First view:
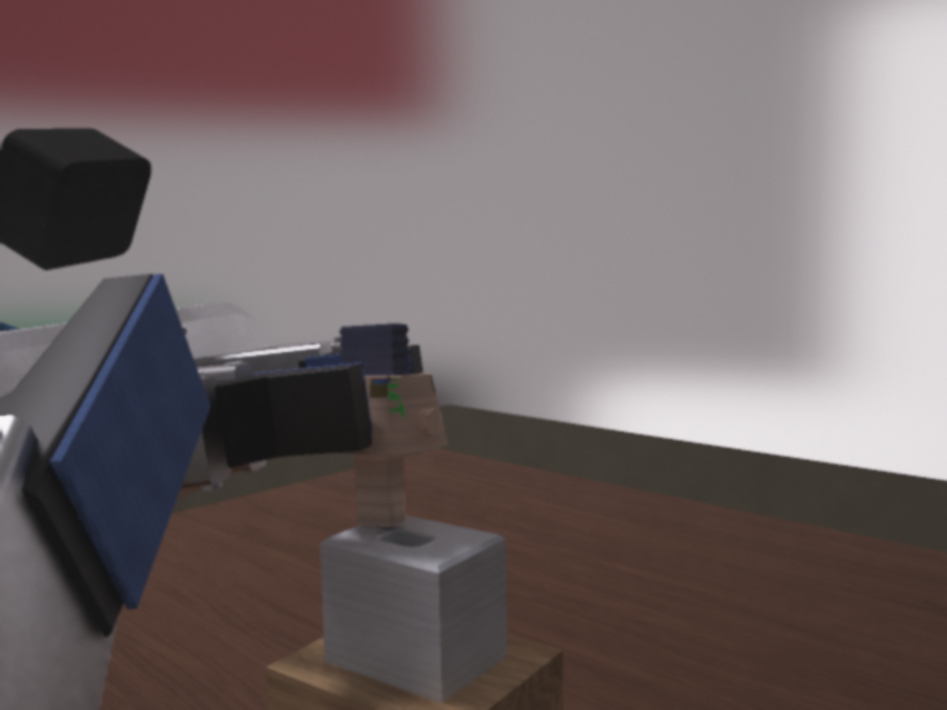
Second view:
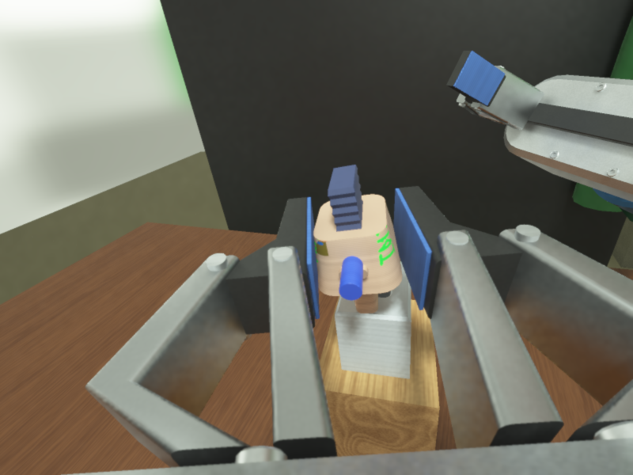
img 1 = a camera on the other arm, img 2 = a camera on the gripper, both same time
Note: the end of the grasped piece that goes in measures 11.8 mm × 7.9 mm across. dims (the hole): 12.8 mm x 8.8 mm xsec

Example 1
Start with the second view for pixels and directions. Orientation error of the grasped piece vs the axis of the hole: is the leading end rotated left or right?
right
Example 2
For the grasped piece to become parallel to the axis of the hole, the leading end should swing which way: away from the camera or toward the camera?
toward
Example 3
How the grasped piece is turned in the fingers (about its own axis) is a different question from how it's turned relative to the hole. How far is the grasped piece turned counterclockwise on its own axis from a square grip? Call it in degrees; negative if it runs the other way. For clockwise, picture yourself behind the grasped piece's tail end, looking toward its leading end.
-9
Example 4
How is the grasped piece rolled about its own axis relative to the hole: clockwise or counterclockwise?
counterclockwise
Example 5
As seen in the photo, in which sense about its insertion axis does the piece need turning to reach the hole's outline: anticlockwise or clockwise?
clockwise
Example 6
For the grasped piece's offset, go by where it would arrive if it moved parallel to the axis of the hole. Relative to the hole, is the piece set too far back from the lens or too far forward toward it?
Too far forward toward the lens, 10 mm.
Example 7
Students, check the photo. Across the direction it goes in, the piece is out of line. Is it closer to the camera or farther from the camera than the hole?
Closer
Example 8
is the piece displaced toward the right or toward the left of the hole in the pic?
toward the left
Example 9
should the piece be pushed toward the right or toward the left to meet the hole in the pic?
toward the right
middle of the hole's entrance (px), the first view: [406, 537]
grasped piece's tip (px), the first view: [381, 522]
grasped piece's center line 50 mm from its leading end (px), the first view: [373, 325]
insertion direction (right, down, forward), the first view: [0.02, 0.99, 0.12]
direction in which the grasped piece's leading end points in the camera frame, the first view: [0.04, 1.00, 0.00]
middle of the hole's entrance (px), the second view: [379, 285]
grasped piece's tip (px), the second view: [367, 301]
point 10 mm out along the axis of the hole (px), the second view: [378, 264]
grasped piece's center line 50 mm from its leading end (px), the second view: [342, 176]
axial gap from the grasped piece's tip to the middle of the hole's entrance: 1 mm
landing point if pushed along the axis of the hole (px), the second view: [367, 303]
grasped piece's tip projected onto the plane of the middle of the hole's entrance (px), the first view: [381, 526]
